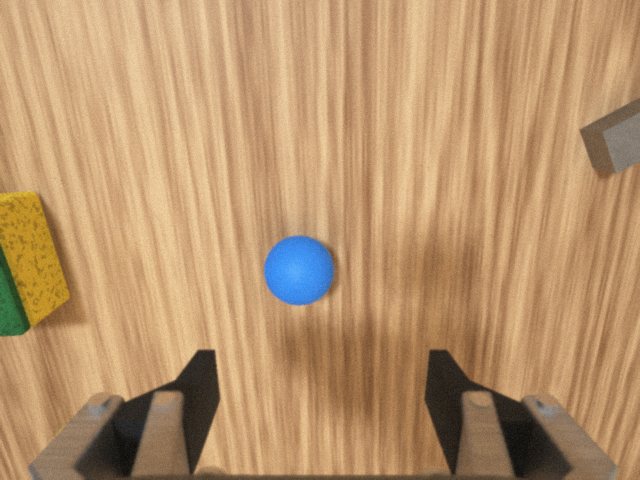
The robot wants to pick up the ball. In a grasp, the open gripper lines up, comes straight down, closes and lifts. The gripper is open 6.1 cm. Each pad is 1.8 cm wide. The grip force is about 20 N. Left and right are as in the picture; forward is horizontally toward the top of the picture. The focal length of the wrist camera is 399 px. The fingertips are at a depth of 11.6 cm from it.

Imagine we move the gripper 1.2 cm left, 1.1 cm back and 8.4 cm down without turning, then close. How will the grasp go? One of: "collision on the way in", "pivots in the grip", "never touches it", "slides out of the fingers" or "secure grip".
secure grip
